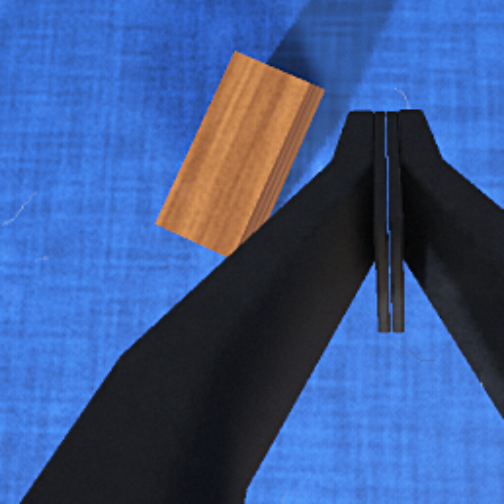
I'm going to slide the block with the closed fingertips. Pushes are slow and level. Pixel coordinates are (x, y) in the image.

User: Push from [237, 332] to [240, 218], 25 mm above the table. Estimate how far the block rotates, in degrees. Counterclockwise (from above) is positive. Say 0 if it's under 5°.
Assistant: 0
